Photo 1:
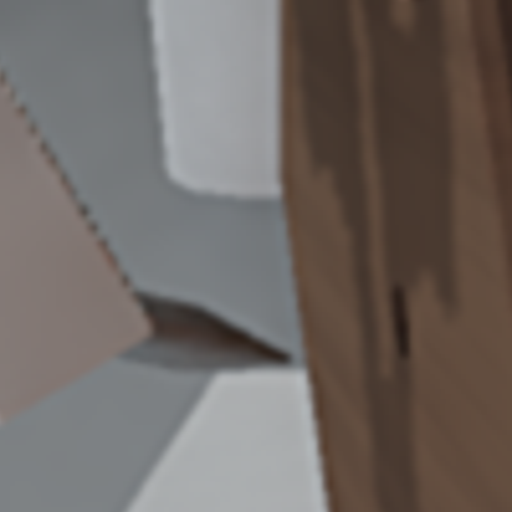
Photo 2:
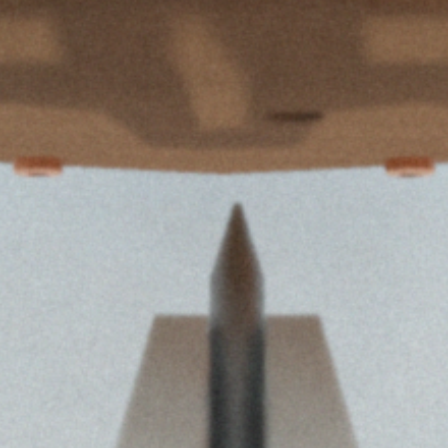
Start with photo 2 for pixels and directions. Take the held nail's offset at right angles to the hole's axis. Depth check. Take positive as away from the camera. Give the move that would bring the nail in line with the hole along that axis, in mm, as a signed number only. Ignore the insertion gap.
-3.5
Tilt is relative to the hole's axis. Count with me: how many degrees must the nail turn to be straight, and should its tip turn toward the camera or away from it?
21 degrees, toward the camera.
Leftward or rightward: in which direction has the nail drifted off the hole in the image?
Leftward
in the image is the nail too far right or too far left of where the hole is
too far left
